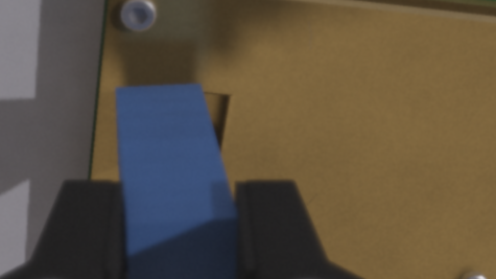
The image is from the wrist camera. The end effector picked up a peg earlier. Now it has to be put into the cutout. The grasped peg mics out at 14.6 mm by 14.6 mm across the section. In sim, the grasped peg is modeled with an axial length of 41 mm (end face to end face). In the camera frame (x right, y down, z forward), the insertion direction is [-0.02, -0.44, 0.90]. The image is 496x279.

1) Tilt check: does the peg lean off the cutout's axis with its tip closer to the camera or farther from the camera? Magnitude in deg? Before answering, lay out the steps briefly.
Tip at (158, 123)
30 mm back along its center line: (175, 221)
If it were straight, that would be at (157, 221)
The difference has a component of 0.4 px farther from the camera
At about 5.76 px/mm, that's 0.4 / 5.76 = 0.1 mm
Its rear end leans asin(0.1 / 30) = 0° that way
Answer: 0°

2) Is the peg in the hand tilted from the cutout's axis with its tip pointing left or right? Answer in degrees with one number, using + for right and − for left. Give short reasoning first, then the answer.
Tip at (158, 123)
30 mm back along its center line: (175, 221)
If it were straight, that would be at (157, 221)
The difference has a component of 17.5 px right
At about 6.91 px/mm, that's 17.5 / 6.91 = 2.5 mm
Its rear end leans asin(2.5 / 30) = 5° that way, so its tip points left
Answer: -5

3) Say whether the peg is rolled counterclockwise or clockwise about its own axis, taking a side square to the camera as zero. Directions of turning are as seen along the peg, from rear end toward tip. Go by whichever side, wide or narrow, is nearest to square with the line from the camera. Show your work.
Across its tip, its midline runs from (116, 125) to (200, 121)
Square to the camera, that would run from (117, 130) to (199, 116)
So it's rolled about 8° clockwise
Answer: clockwise

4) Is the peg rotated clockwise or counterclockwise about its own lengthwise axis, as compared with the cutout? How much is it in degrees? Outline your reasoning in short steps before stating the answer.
Across its tip, its midline runs from (116, 125) to (200, 121)
Matched to the cutout, that would run from (116, 120) to (199, 125)
So it's rolled about 7° counterclockwise
Answer: counterclockwise, 7°

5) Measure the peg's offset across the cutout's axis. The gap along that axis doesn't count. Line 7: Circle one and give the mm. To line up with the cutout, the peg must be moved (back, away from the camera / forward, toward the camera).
Back, away from the camera, 6.8 mm

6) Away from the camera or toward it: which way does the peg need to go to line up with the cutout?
away
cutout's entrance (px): (185, 128)
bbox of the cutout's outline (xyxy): [141, 89, 230, 166]
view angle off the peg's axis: 29°
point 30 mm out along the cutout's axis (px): (189, 219)
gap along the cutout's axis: 10.2 mm
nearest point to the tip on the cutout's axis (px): (186, 156)
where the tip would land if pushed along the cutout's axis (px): (158, 97)
